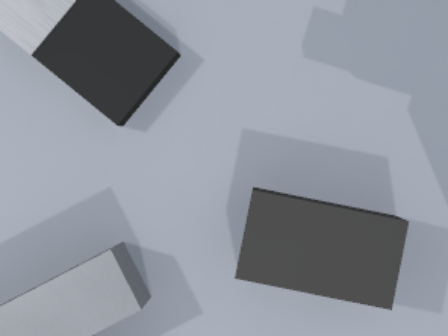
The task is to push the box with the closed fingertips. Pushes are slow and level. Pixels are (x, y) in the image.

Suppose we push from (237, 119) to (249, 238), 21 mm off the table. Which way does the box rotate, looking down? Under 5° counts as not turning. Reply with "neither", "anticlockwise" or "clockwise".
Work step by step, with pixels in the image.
In the image, it goes mostly down.
The center of mass is at (319, 245).
The push's line passes left of the center of mass.
Pushing down, left of the center of mass, turns it counterclockwise.
Answer: anticlockwise
